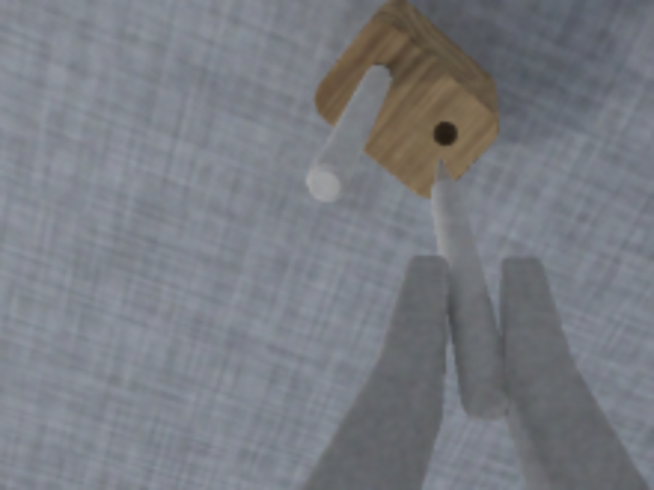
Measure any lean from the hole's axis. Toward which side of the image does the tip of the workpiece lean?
Left
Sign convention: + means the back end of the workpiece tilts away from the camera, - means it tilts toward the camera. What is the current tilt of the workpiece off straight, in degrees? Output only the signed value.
-3
